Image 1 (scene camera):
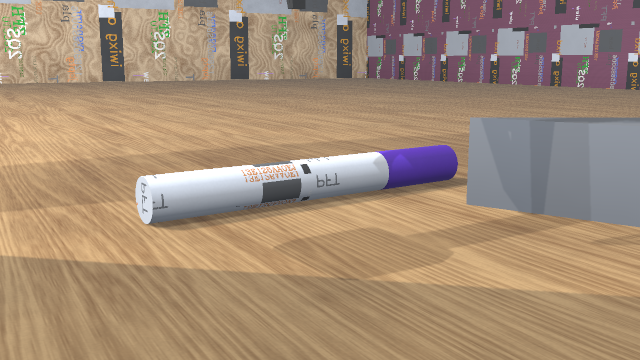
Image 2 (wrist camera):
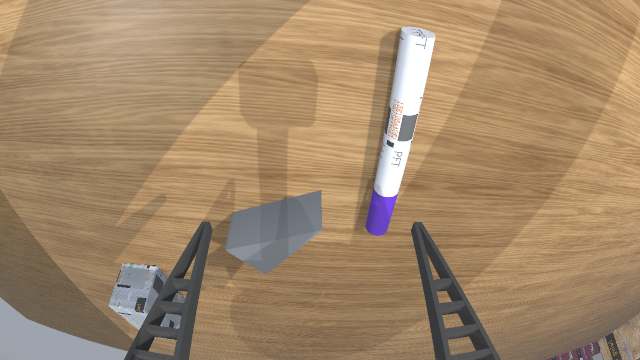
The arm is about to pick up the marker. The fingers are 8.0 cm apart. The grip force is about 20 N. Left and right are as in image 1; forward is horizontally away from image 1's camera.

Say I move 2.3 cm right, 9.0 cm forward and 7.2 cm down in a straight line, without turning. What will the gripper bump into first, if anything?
The triangular solid steel block
